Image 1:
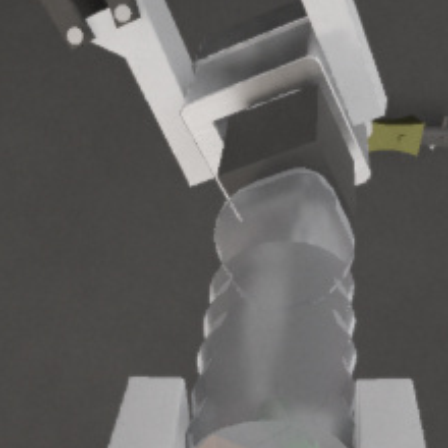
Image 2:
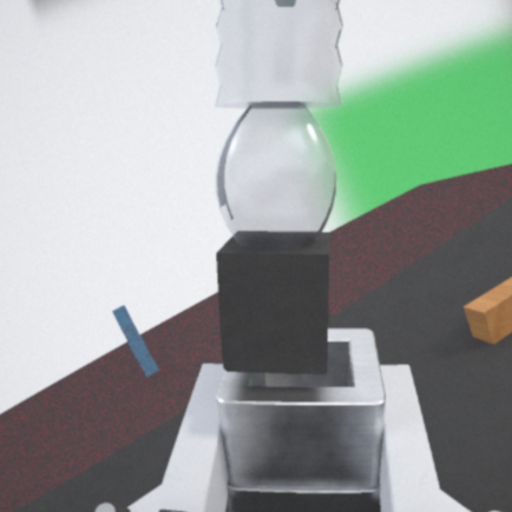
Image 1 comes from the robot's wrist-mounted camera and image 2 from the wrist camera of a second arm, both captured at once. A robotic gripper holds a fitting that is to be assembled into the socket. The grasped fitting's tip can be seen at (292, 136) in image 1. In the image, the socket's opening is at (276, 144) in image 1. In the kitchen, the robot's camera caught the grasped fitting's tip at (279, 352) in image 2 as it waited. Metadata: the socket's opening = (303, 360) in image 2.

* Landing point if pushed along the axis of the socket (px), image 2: (280, 364)
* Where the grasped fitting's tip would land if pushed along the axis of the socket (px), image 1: (293, 130)

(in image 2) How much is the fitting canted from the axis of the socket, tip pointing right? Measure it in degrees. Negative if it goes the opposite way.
-1

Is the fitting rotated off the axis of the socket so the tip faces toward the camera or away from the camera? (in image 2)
Toward

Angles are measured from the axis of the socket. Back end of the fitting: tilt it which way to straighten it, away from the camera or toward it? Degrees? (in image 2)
Toward the camera, 3°
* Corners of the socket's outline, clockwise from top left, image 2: (262, 339), (348, 339), (352, 385), (250, 384)
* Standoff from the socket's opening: 3.6 mm
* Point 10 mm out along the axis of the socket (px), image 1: (273, 163)
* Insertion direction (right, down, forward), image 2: [0.00, 0.95, 0.32]
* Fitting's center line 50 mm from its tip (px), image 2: (277, 146)
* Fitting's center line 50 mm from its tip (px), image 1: (283, 262)
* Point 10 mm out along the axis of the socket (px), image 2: (302, 325)

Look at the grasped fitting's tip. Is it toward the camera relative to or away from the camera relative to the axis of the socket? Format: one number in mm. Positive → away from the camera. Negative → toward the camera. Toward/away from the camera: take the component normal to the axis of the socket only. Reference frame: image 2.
-1.6

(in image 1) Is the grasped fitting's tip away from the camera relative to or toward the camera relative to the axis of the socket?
Toward

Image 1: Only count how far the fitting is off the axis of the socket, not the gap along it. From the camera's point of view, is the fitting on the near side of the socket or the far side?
The near side.

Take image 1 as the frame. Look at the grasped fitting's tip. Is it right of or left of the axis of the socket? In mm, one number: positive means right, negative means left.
3.9

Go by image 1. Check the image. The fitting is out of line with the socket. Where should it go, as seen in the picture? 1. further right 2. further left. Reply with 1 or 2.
2

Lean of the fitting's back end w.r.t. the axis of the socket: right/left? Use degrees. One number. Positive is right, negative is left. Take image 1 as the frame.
1

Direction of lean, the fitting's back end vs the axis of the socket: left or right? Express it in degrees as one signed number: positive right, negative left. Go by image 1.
1
